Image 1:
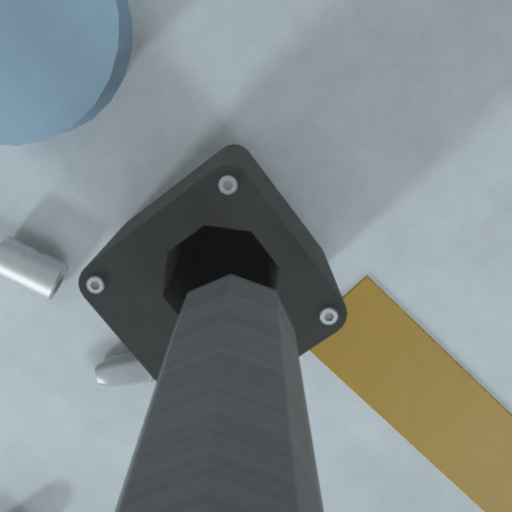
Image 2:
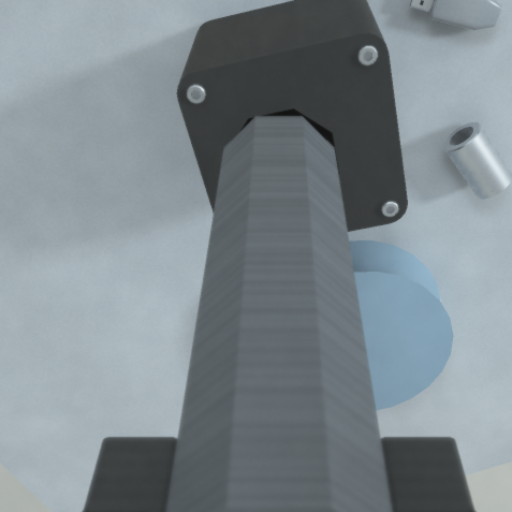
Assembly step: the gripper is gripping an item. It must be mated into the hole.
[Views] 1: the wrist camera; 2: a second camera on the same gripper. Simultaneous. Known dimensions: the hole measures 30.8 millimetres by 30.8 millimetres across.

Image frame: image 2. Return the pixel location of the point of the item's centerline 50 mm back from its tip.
[279, 276]
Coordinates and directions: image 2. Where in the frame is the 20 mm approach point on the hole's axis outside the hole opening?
[283, 196]
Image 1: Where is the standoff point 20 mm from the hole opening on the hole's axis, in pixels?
[215, 308]
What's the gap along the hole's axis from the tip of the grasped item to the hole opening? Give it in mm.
19.2 mm
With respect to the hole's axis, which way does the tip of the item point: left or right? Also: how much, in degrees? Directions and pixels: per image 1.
0.0°
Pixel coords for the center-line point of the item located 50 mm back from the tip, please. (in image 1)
[222, 453]
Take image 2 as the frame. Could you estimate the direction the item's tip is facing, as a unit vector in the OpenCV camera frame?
[0.00, -0.59, 0.81]
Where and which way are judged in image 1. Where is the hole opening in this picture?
[220, 282]
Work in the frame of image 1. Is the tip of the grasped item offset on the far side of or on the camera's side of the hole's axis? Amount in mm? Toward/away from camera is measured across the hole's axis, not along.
Far side, 5.8 mm
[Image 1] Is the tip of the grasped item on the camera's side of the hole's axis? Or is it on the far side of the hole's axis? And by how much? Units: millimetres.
Far side, 5.8 mm
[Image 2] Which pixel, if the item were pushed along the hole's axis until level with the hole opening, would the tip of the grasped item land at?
[279, 139]
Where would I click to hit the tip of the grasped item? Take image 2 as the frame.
[279, 169]
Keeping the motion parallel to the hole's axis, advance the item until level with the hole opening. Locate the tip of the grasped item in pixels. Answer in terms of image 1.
[235, 304]
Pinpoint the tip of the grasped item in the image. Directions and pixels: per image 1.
[233, 332]
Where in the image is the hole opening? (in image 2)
[283, 164]
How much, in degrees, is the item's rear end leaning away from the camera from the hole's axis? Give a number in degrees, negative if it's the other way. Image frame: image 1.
0.0
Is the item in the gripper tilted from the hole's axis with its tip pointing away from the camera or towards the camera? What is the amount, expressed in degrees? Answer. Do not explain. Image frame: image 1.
0.0°
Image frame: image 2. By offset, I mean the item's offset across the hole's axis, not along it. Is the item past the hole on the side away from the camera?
No
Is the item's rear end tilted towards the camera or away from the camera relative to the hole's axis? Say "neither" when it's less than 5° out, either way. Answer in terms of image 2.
neither
